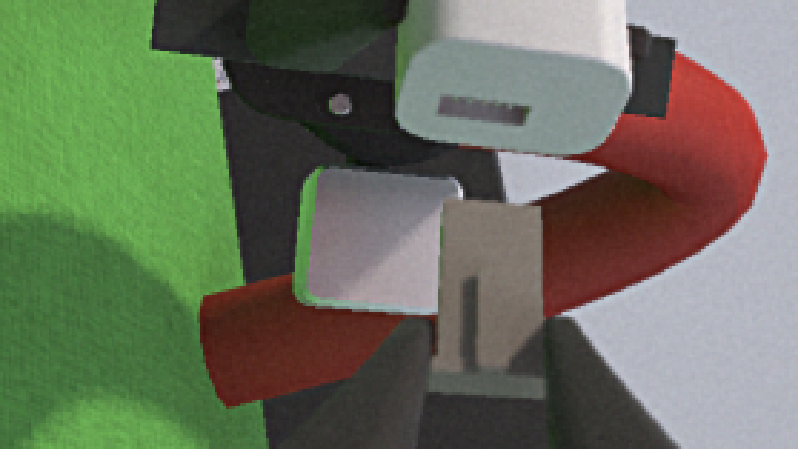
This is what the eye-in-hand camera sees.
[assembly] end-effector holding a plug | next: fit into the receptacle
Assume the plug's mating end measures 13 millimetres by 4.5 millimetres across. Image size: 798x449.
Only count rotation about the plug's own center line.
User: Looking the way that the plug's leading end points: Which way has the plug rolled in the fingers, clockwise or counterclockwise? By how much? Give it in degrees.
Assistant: 8° clockwise

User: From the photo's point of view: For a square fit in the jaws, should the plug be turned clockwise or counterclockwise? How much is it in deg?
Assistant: 8° counterclockwise

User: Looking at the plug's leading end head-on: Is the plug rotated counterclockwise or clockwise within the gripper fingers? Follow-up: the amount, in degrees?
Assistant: 8° counterclockwise

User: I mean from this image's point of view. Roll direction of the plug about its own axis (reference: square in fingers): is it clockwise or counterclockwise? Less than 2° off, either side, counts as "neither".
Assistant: Clockwise
